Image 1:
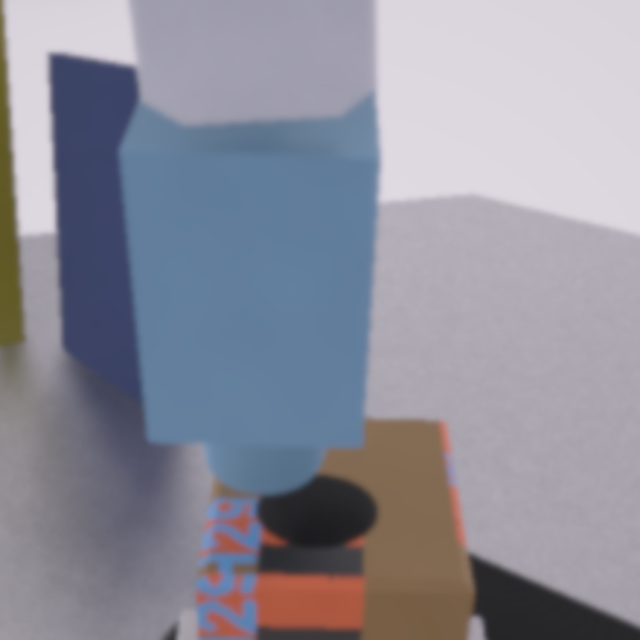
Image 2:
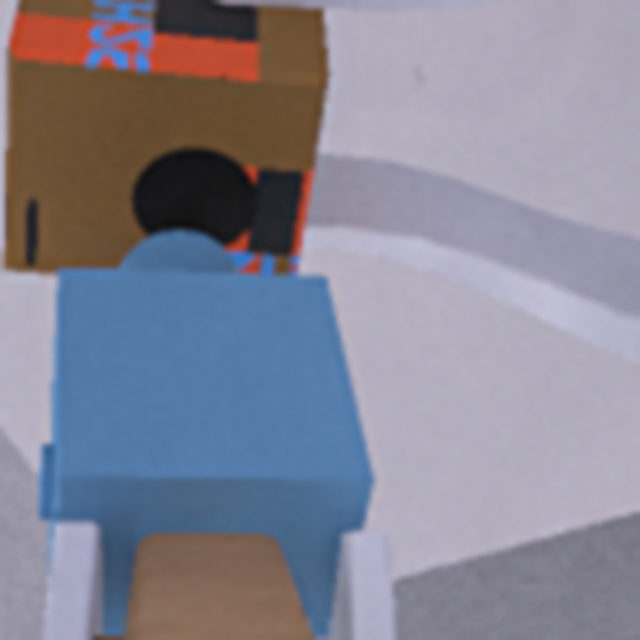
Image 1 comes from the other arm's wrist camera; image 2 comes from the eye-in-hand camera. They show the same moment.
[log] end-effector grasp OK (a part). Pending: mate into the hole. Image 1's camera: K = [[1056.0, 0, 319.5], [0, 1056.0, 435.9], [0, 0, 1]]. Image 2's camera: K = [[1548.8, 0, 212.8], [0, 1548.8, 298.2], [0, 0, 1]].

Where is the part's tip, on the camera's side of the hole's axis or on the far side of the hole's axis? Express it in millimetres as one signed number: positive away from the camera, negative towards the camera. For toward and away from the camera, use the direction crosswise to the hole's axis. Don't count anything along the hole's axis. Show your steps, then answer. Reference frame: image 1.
Image 1: tip at (264,457), hole at (317,509)
Image 2: tip at (177,278), hole at (194,201)
Let g be the gap along the axis, d the offset away from image 1's camera, and s the offset to the right in image 1
s ≈ -5.7 mm
In image 1 it looks 5.4 mm out along the axis: 0.8 g + 0.6 d + 0.02 s = 5.4
In image 2 it looks -1.5 mm across the axis (right is positive): -1.0 d + 0.03 s = -1.5
Solving: g = 5.9 mm, d = 1.3 mm
Answer: 1.3
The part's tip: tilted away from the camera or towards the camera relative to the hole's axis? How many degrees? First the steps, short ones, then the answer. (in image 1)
If it were straight, the part would be seen about 56° from end-on
It's seen about 50° from end-on
Its rear end leans 56 - 50 = 6° towards the camera, so its tip points away from the camera
Answer: Away, 6°
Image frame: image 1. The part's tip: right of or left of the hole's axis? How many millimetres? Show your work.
Tip at (264,457), hole at (317,509)
Gap along the axis ≈ 5.8 mm
Pushed straight in, it lands at (264,501)
Its miss has a component of 52.6 px left
Scale that way ≈ 9.27 px/mm
Offset = 52.6 / 9.27 = 5.7 mm
Answer: Left, 5.7 mm
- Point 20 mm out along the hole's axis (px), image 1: (321,344)
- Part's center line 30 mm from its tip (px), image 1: (261,193)
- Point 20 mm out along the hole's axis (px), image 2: (189,320)
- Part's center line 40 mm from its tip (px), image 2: (207,569)
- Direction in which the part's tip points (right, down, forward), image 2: [-0.08, -0.61, 0.79]
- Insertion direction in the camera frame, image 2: [0.01, -0.60, 0.80]
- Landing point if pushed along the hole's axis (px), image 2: (178,245)
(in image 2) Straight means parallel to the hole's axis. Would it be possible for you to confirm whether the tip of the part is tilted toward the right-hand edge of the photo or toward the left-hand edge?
It is tilted toward the left-hand edge.
